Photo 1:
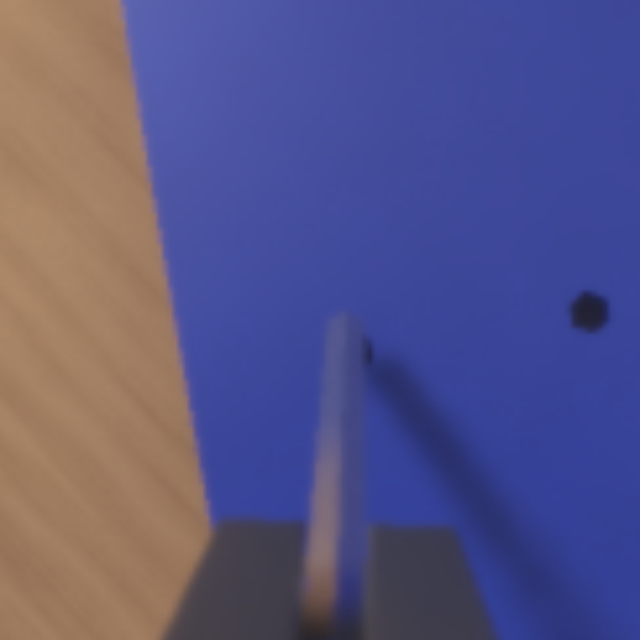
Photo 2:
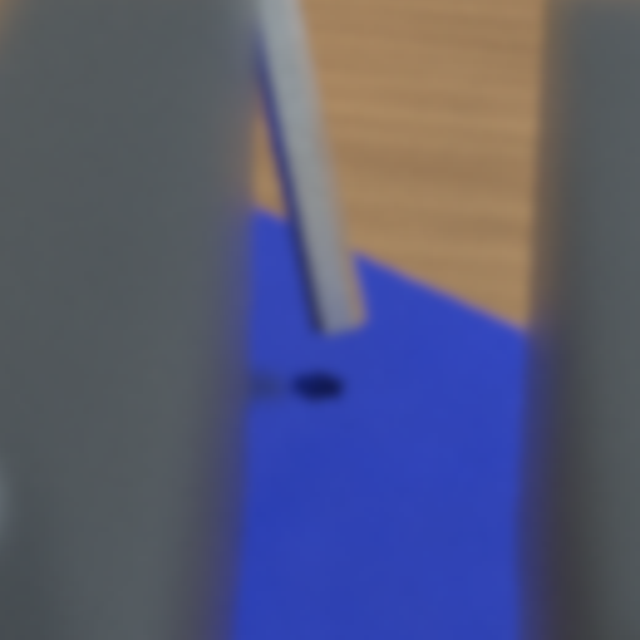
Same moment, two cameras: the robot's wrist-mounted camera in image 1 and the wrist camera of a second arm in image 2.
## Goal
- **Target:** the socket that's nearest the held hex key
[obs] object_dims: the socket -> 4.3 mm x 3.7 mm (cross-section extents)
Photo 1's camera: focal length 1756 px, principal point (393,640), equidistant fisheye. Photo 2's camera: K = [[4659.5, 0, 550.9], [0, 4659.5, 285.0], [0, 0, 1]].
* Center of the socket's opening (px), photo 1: (352,352)
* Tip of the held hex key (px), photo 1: (345,330)
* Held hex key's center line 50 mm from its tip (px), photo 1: (337,524)
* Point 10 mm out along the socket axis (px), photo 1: (346,346)
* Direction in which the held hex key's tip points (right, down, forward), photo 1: [-0.01, -0.42, 0.91]
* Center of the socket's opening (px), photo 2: (317,386)
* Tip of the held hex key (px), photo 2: (339,327)
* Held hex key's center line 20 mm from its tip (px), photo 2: (279,50)
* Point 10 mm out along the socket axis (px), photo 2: (322,261)
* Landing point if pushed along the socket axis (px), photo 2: (336,395)
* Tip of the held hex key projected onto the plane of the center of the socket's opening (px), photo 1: (349,334)

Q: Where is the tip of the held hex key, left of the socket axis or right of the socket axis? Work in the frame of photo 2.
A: Right

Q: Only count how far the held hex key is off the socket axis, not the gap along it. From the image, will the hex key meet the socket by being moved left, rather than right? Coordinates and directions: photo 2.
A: Yes

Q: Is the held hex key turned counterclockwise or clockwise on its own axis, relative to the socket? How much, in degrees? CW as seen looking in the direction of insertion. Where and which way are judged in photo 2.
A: Hard to tell from this view: somewhere between 25° clockwise and 5° counterclockwise. A closer look or another angle would help.

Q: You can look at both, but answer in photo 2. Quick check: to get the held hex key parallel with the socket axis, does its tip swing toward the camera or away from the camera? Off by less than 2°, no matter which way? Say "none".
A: Away

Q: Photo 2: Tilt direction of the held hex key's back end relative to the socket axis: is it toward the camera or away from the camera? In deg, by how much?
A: Away, 13°

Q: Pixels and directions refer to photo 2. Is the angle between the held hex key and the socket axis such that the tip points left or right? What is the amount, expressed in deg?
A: Right, 14°

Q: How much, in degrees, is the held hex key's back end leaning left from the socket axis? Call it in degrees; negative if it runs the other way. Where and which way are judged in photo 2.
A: 14
